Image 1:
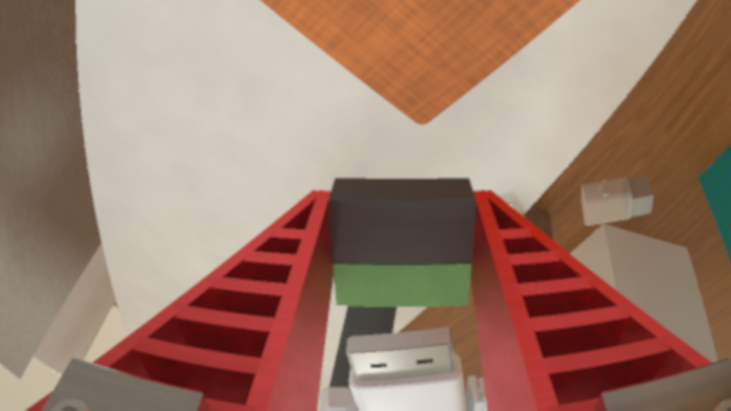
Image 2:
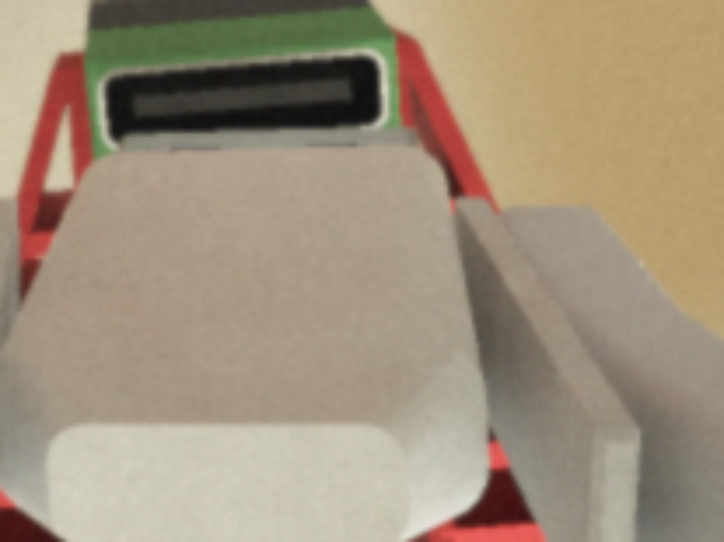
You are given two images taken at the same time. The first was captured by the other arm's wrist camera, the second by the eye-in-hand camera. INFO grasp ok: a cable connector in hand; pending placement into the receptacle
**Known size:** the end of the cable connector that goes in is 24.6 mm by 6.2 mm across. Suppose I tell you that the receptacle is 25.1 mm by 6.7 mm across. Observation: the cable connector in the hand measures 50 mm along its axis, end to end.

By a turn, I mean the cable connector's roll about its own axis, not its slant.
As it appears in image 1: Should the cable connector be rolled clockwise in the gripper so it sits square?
no

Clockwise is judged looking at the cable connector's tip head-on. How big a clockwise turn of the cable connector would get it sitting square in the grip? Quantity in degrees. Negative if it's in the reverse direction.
-4

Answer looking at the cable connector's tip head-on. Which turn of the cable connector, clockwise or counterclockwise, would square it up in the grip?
counterclockwise
